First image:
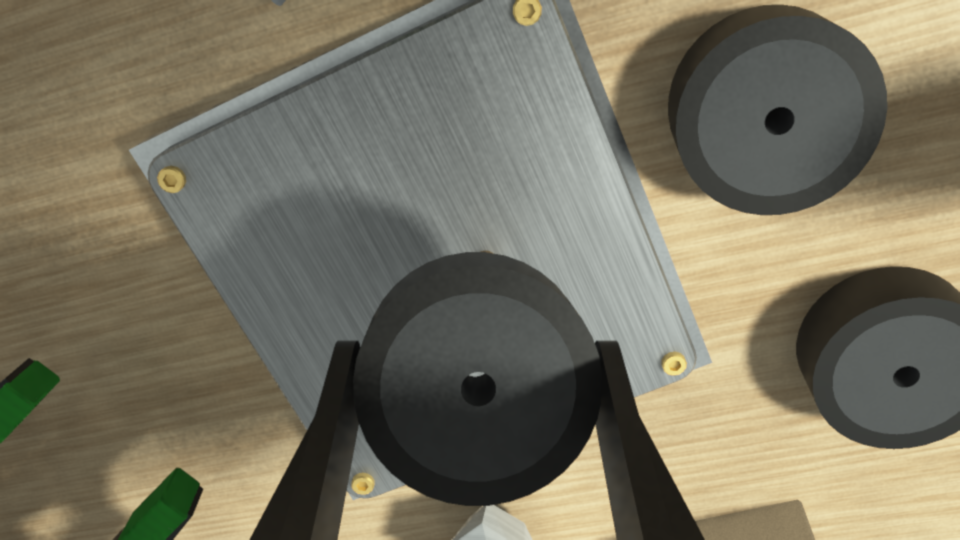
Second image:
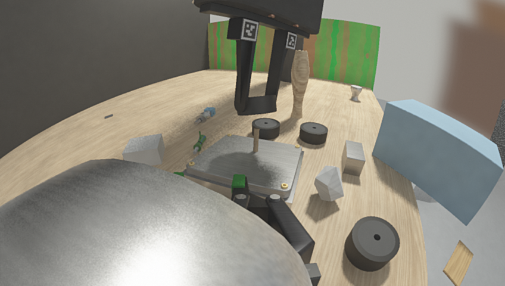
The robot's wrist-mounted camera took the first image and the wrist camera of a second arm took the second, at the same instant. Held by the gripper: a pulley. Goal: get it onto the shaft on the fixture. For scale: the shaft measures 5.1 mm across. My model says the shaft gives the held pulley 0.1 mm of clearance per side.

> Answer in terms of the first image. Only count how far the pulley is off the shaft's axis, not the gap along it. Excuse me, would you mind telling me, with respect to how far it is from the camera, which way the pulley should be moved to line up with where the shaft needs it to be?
Nearer the camera
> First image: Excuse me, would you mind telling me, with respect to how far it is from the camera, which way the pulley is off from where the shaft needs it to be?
Too far from the camera
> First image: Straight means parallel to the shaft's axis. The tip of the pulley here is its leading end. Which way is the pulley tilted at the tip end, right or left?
Left
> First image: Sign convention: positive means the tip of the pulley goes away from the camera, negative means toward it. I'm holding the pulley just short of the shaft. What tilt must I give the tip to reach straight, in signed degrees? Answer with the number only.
-13
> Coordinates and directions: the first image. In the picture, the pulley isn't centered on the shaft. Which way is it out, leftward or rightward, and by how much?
Leftward, 2.1 mm
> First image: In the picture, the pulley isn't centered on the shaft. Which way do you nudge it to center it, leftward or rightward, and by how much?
Rightward, 2.1 mm
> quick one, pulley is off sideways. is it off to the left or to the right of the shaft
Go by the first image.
to the left
